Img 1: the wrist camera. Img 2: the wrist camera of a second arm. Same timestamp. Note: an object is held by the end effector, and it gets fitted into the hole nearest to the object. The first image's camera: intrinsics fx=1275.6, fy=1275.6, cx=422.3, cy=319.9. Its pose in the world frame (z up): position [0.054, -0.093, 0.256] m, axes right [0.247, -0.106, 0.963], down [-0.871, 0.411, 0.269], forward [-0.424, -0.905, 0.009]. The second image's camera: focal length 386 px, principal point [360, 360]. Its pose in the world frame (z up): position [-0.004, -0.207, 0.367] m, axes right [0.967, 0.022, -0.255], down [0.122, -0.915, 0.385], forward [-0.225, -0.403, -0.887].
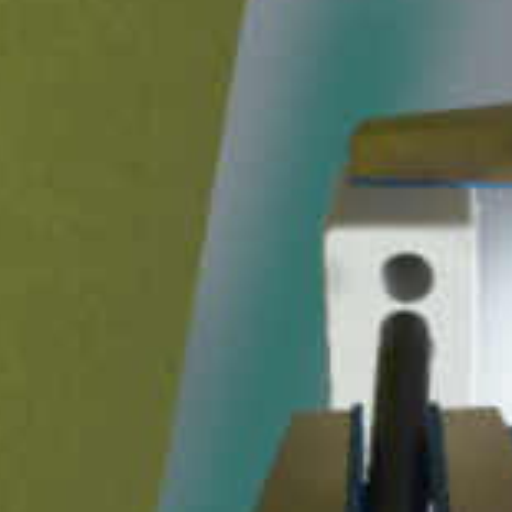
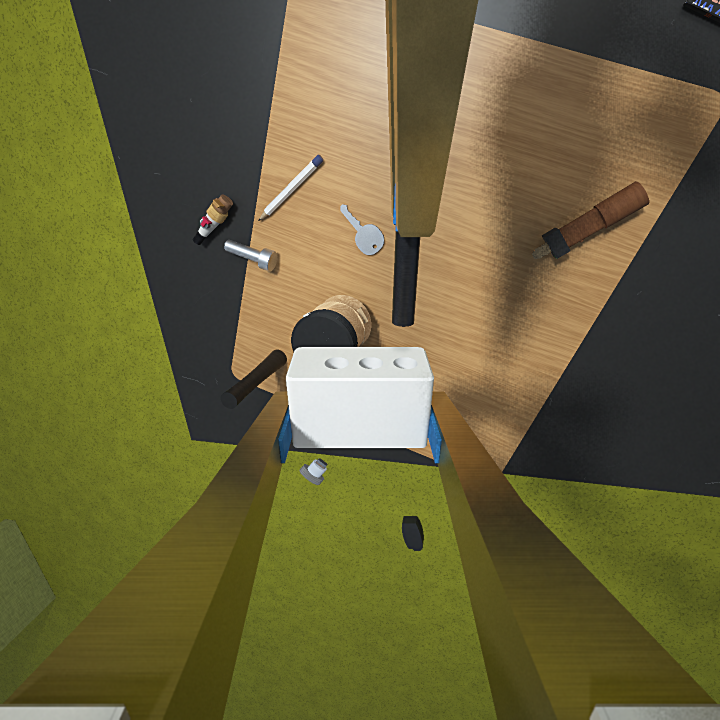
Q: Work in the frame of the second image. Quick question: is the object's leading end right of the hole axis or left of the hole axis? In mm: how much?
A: left, 1.5 mm
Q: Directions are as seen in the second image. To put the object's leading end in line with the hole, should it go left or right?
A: right
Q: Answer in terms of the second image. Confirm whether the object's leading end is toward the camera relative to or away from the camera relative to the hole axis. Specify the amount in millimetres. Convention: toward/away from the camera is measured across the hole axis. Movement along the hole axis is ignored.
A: toward, 0.3 mm
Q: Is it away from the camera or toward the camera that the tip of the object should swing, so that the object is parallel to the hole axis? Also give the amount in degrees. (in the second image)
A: toward, 1°
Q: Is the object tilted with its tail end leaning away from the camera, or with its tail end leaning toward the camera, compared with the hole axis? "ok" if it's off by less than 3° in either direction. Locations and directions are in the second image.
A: ok
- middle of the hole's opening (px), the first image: [406, 278]
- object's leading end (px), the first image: [404, 332]
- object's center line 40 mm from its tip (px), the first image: [396, 504]
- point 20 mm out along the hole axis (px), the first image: [401, 341]
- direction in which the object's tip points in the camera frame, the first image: [0.01, -0.43, 0.90]
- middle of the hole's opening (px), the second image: [405, 363]
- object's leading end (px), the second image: [402, 322]
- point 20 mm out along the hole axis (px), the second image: [409, 304]
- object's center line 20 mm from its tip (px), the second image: [406, 256]
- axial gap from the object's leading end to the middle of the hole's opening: 14.3 mm
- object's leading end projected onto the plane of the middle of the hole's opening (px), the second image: [400, 363]
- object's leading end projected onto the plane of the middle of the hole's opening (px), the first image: [408, 288]
